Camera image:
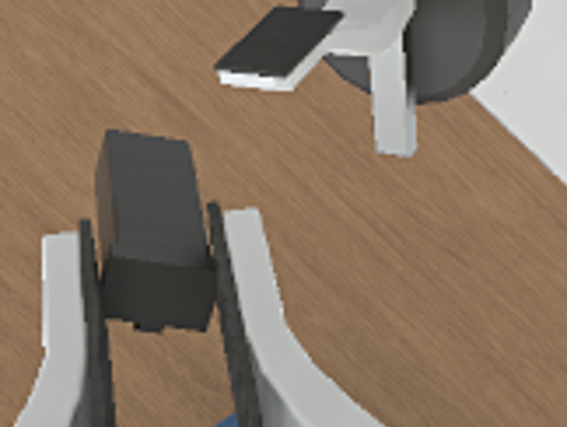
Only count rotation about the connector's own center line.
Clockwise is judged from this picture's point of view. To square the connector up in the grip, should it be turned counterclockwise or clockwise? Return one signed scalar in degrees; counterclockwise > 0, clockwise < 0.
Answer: 19
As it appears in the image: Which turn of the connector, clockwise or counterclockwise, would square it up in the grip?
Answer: counterclockwise
